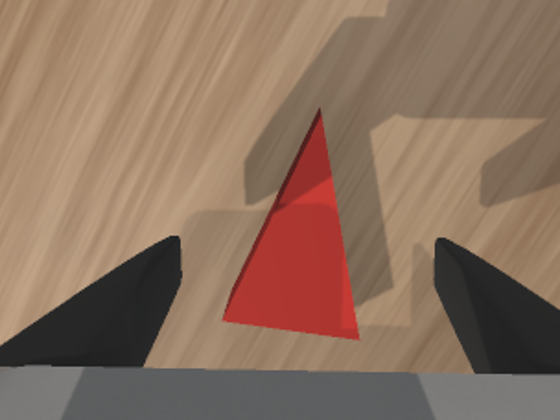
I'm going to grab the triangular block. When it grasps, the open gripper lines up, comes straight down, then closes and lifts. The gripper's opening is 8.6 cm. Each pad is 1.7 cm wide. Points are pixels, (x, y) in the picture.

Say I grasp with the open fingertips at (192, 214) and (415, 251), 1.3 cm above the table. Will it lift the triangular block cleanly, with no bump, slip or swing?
Yes.
